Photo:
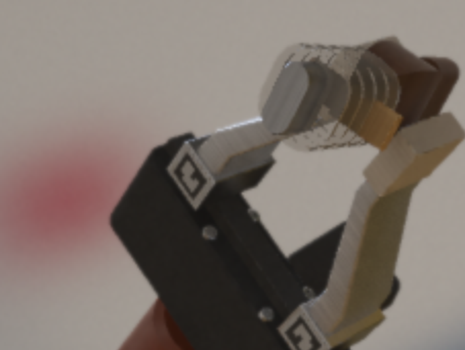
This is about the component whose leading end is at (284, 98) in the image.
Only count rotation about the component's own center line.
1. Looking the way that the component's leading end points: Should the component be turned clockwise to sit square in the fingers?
No

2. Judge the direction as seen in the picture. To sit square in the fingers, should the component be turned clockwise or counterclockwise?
Clockwise

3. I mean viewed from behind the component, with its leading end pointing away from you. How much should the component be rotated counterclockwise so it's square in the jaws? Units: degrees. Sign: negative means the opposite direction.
19

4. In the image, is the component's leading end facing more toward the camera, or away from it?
Toward
